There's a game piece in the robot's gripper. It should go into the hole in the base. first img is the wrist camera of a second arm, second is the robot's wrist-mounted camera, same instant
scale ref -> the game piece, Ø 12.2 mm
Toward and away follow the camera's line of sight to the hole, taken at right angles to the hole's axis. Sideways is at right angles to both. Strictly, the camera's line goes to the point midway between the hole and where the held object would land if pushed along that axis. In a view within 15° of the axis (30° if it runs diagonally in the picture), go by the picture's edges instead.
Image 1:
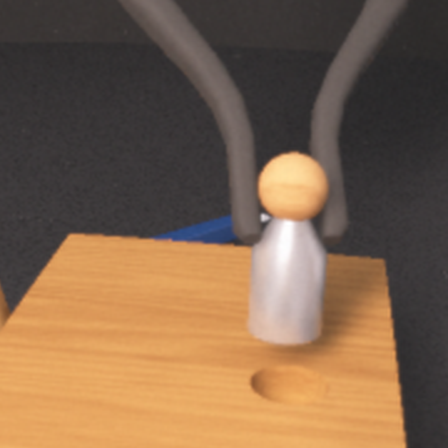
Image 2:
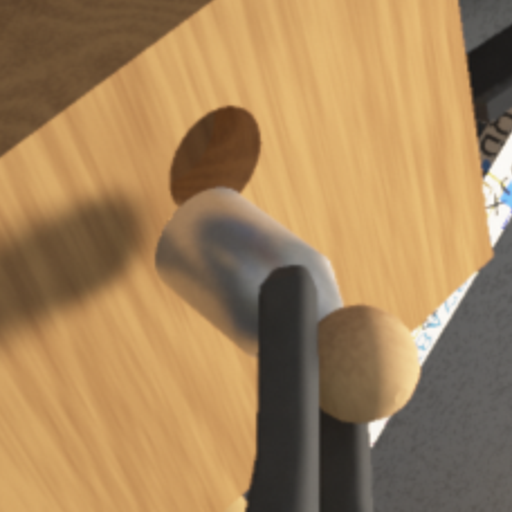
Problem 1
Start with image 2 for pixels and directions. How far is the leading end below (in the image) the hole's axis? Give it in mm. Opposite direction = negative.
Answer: +7.7

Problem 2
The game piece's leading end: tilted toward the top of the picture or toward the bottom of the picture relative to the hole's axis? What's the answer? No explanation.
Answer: Up

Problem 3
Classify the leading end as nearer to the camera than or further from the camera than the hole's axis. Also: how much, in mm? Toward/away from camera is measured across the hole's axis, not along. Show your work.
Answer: Image 2: leading end at (200, 237), hole at (216, 161)
Image 1: leading end at (284, 332), hole at (289, 384)
Let g be the gap along the axis, d the offset away from image 2's camera, and s the offset downward in image 2
s ≈ 7.7 mm
In image 2 it looks 2.6 mm out along the axis: 0.75 g + 0.66 d - 0.02 s = 2.6
In image 1 it looks 8.5 mm out along the axis: 0.88 g - 0.22 d + 0.43 s = 8.5
Solving: g = 5.4 mm, d = -2.0 mm
Final answer: Nearer, 2.0 mm

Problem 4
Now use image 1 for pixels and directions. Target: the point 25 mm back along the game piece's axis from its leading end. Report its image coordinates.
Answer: (293, 184)

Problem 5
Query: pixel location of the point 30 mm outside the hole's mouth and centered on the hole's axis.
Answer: (305, 206)

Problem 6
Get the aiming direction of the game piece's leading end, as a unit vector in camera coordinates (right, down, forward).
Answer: [-0.04, 0.90, 0.44]

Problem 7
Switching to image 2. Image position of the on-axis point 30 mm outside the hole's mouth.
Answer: (423, 287)

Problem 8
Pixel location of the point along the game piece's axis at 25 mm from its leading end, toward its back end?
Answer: (363, 366)

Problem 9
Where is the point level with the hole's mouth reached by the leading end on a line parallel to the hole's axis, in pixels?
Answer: (167, 215)

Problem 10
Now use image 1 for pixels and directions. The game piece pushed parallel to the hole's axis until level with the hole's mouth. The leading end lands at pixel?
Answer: (281, 361)

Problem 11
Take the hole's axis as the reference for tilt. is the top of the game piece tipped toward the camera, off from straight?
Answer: no
